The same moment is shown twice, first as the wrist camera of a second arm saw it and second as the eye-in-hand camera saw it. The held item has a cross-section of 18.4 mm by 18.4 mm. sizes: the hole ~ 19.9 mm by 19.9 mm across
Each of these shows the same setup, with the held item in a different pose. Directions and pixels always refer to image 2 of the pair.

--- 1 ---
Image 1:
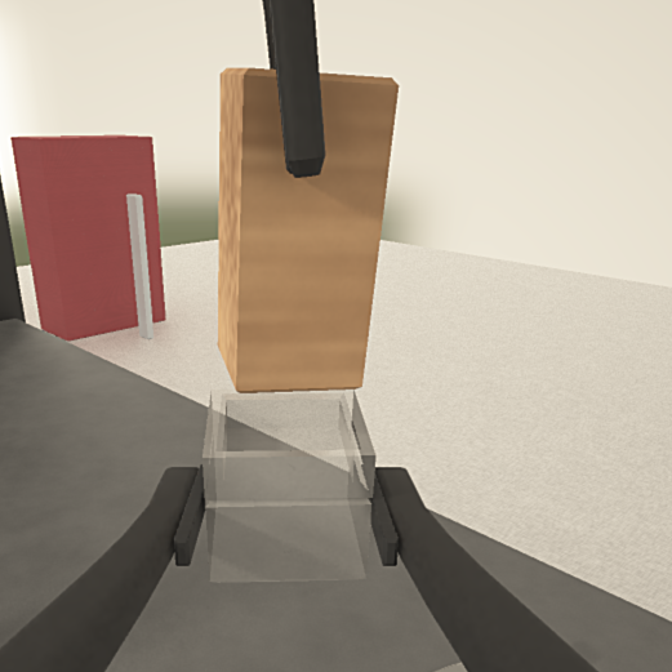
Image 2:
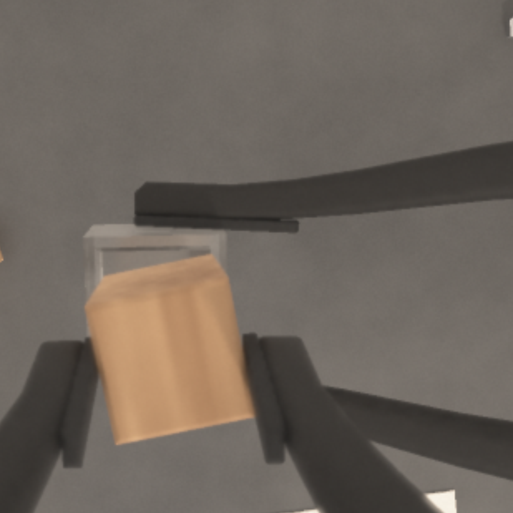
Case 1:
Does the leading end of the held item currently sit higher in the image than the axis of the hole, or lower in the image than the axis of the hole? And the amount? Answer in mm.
0.1 mm lower
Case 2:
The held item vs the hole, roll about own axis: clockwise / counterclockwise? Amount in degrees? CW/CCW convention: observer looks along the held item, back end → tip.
10° counterclockwise
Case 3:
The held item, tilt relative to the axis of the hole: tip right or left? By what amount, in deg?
0°
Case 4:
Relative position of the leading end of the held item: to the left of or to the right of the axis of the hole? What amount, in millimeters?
2.2 mm right
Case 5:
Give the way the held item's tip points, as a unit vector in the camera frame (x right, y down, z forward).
[-0.02, -0.19, 0.98]

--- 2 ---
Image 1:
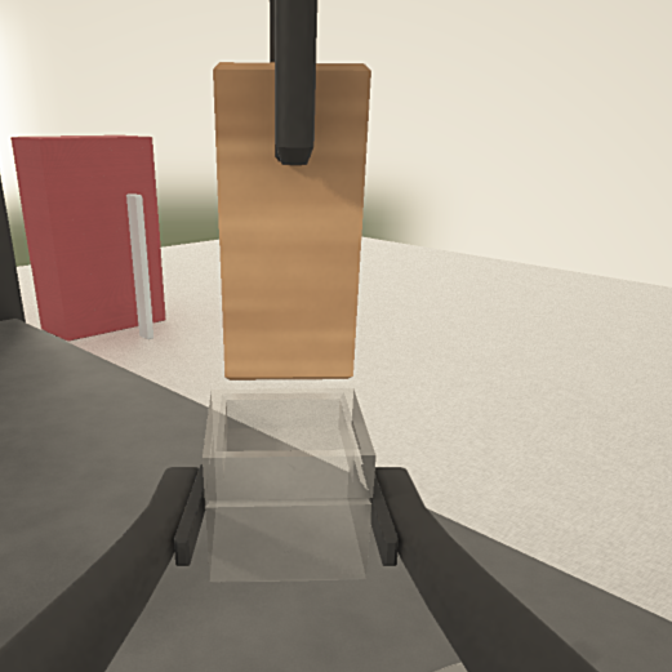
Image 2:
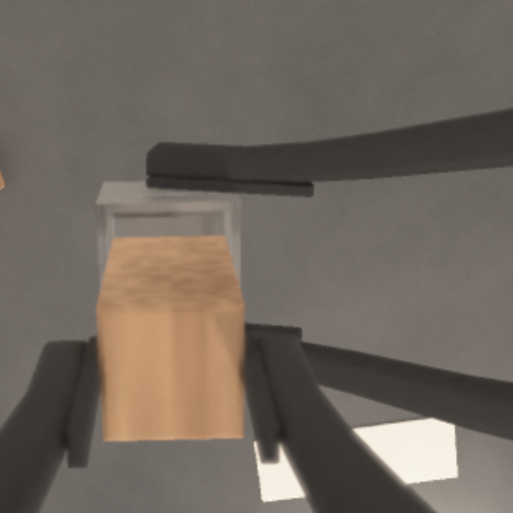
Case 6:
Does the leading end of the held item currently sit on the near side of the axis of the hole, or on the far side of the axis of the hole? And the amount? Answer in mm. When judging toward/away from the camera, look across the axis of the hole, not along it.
0.0 mm
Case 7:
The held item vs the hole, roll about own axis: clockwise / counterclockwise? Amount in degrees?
0°
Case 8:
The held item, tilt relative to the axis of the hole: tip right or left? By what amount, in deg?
0°
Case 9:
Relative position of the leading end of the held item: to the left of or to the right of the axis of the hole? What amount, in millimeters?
0.0 mm
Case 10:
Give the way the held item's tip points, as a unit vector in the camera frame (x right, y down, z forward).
[-0.02, -0.35, 0.94]

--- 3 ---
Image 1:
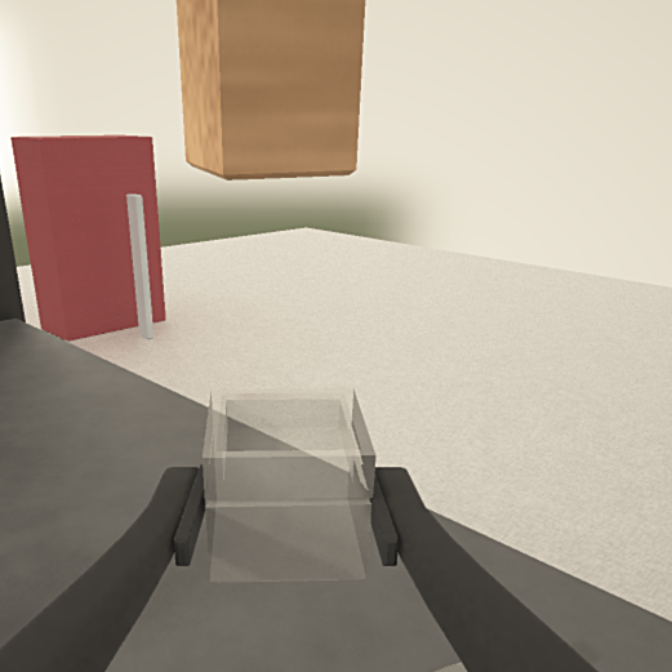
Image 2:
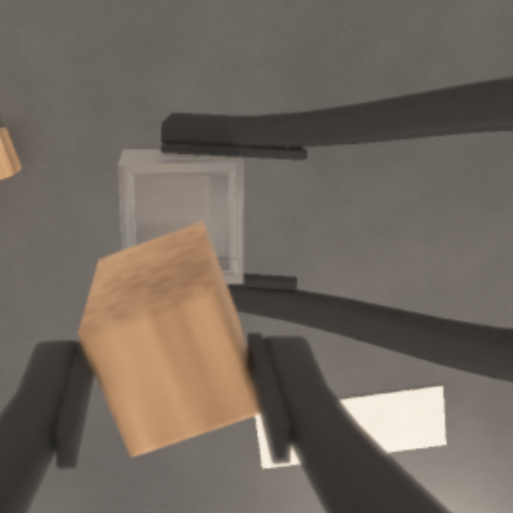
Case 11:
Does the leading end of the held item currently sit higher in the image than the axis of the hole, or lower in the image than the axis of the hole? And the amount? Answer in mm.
2.8 mm lower
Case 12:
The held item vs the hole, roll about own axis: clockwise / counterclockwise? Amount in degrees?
19° counterclockwise
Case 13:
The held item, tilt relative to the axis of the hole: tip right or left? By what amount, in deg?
0°
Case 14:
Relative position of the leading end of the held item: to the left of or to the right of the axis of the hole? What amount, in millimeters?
2.7 mm left
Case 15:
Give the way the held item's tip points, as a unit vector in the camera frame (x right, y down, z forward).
[-0.02, -0.35, 0.94]
